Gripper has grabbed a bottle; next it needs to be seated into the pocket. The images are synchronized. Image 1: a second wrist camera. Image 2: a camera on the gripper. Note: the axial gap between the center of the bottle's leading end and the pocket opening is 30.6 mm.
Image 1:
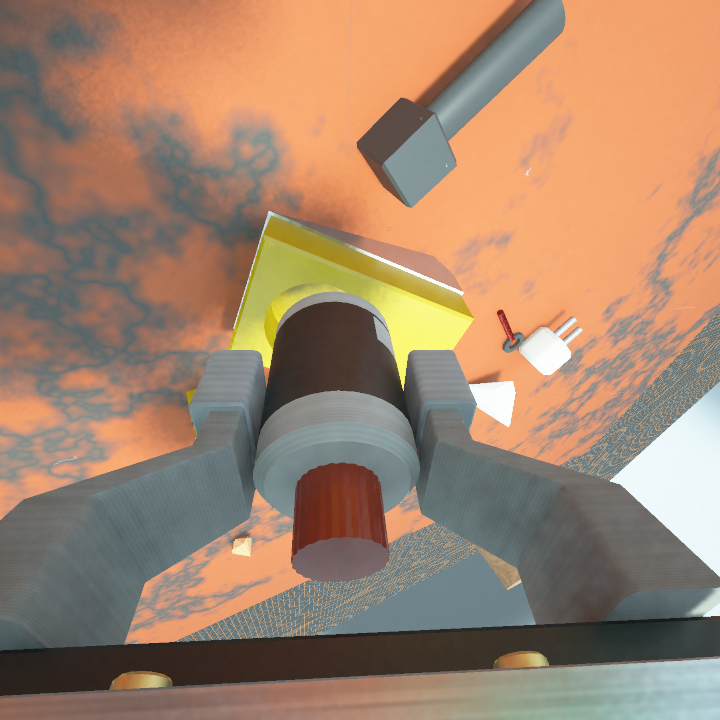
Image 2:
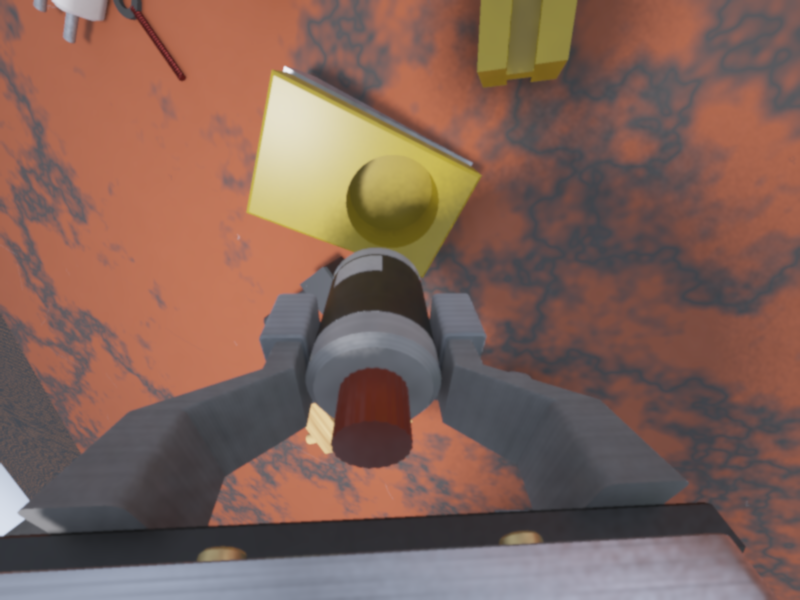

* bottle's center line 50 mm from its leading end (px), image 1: [339, 521]

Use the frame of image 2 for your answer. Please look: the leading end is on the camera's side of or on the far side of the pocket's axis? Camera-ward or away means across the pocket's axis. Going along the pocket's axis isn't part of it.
far side
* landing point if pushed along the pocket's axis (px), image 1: [332, 285]
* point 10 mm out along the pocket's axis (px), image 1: [315, 346]
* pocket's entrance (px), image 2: [392, 205]
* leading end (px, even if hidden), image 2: [377, 286]
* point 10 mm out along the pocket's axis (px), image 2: [393, 214]
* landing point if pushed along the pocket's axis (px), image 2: [376, 246]

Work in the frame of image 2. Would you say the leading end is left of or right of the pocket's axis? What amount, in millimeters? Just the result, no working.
left, 7 mm
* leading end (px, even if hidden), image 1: [333, 337]
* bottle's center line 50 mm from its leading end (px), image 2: [373, 416]

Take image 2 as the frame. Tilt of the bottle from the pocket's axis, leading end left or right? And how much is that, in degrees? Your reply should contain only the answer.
right, 1 deg
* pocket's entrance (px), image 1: [316, 330]

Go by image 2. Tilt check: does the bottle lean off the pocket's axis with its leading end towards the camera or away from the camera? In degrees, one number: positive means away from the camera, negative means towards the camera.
+3

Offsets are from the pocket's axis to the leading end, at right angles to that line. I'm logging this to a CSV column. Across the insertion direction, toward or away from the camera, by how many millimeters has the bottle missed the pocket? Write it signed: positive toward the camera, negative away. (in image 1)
17

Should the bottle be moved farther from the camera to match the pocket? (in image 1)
Yes
